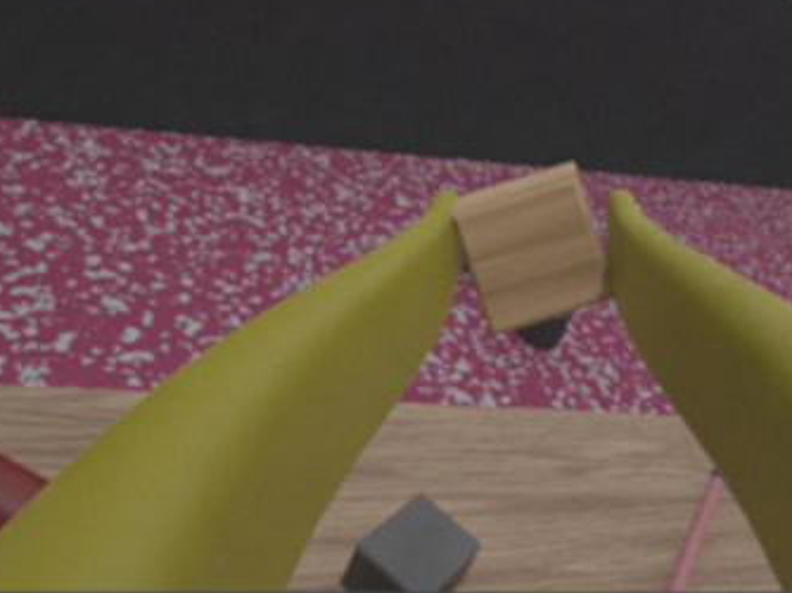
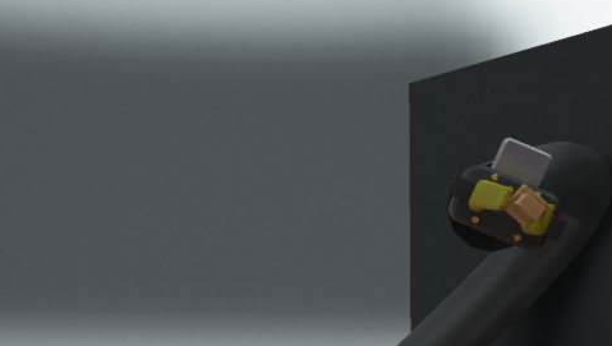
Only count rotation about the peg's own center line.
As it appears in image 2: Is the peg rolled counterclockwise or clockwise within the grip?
clockwise
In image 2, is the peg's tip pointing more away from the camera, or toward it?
toward
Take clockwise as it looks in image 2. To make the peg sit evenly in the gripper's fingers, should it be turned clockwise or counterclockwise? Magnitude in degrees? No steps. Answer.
18 deg counterclockwise
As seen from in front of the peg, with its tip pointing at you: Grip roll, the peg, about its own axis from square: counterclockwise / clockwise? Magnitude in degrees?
18 deg clockwise
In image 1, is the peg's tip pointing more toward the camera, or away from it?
away
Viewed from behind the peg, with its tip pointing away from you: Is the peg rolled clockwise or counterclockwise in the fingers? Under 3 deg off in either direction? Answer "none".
counterclockwise
